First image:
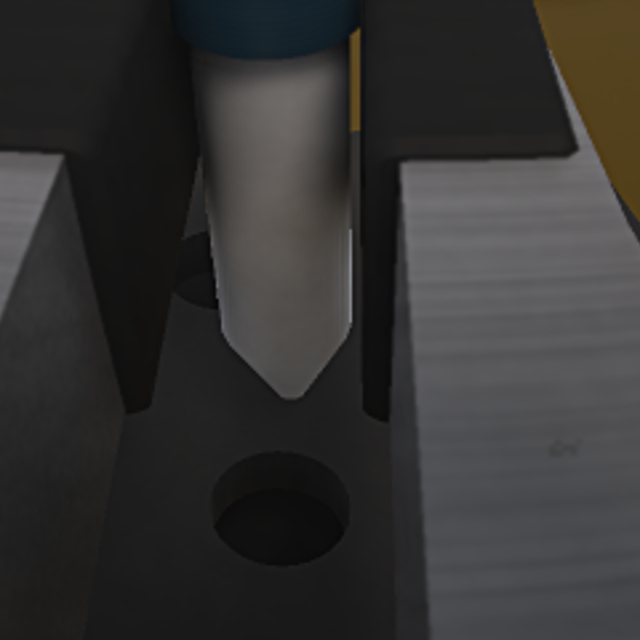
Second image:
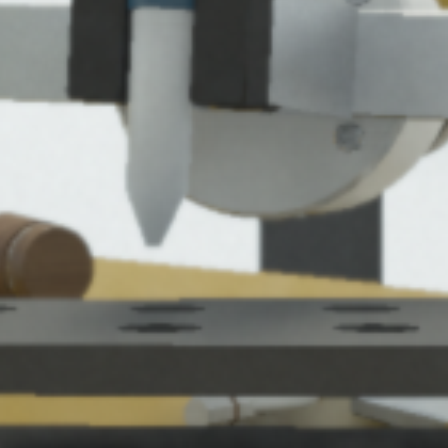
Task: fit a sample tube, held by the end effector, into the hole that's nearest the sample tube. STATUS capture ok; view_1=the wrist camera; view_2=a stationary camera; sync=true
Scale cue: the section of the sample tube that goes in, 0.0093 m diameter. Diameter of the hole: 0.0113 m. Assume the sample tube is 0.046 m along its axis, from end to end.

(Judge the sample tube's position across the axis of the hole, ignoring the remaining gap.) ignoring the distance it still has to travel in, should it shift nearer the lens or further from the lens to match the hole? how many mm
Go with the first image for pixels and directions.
nearer the lens, 5.5 mm
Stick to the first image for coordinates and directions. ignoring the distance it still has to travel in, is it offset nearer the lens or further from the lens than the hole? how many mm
further from the lens, 5.5 mm
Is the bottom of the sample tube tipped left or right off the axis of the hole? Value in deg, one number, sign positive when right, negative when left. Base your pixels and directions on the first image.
4
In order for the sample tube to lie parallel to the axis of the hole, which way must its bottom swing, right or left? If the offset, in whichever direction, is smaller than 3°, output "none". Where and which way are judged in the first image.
Left
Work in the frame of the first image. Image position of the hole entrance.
[280, 506]
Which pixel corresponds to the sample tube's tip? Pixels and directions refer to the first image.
[291, 387]
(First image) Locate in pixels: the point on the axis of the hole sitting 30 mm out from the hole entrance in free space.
[289, 252]
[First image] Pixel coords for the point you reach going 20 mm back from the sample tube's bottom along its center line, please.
[278, 198]
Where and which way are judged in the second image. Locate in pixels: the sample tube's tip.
[153, 247]
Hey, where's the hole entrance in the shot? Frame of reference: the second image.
[167, 308]
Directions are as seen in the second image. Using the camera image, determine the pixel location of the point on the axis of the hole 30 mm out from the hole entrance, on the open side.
[165, 106]
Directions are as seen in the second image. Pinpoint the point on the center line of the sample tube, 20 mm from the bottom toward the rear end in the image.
[160, 109]
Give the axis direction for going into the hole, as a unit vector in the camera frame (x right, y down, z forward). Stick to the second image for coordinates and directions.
[0.01, 1.00, 0.02]
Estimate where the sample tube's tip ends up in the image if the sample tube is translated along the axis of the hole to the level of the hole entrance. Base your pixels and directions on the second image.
[153, 312]
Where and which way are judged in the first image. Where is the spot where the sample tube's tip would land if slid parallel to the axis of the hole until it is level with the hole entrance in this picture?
[288, 453]
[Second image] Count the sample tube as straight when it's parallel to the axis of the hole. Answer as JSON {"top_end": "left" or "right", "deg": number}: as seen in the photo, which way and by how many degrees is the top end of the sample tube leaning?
{"top_end": "right", "deg": 4}
